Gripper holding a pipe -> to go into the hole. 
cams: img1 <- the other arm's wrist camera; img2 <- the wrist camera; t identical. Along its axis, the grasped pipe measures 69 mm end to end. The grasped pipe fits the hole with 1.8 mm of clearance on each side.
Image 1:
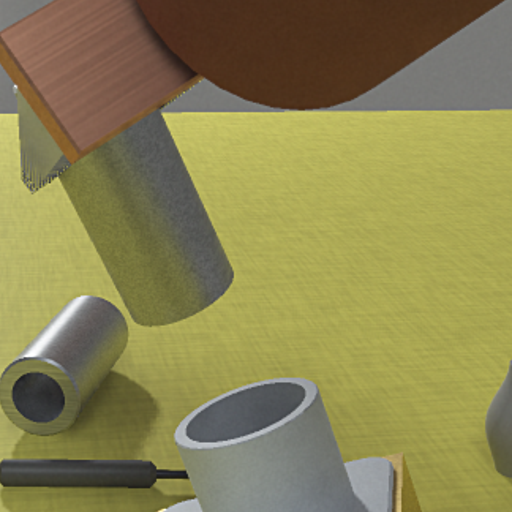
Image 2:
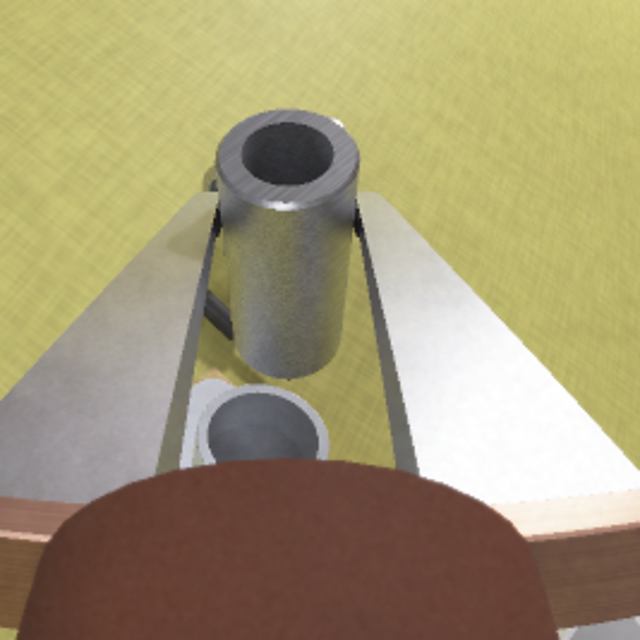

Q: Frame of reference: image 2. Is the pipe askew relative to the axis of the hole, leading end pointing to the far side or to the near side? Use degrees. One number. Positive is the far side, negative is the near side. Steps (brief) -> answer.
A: If it were straight, the pipe would be seen about 41° from end-on
It's seen about 32° from end-on
Its back end leans 41 - 32 = 9° to the near side, so its leading end points to the far side
So: 9

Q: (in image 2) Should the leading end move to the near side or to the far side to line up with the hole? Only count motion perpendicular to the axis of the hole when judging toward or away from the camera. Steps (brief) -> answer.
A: Image 2: leading end at (287,331), hole at (263,437)
Image 1: leading end at (182,293), hole at (245,411)
Let g be the gap along the axis, d the offset away from image 2's camera, and s the offset to the right in image 2
s ≈ -1.1 mm
In image 2 it looks 30.6 mm out along the axis: 0.54 g + 0.84 d = 30.6
In image 1 it looks 35.9 mm out along the axis: 0.94 g + 0.33 d + 0.09 s = 35.9
Solving: g = 32.9 mm, d = 15.3 mm
So: Near side

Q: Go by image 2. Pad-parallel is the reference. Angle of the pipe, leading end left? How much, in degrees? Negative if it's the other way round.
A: 0

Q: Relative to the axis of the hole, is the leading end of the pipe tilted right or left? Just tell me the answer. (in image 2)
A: Right
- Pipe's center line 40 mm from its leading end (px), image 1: (119,164)
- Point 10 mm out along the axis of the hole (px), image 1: (233,378)
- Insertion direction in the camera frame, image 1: [0.33, 0.90, 0.29]
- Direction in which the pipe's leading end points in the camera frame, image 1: [0.38, 0.79, 0.48]
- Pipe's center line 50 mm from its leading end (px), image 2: (287,213)
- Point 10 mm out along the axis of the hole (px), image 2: (268,420)
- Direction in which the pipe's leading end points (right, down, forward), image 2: [0.00, 0.67, 0.74]
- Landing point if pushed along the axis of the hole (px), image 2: (270,398)
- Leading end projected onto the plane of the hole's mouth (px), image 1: (222,400)

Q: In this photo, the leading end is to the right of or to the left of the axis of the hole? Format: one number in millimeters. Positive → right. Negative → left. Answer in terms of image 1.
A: -4.9

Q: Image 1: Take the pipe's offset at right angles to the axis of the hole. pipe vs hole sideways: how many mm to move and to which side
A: 4.9 mm, right

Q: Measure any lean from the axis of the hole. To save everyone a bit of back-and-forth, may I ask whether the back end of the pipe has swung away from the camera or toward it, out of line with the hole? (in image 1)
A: Toward

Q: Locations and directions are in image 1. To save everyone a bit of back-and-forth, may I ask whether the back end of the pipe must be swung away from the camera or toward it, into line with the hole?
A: Away
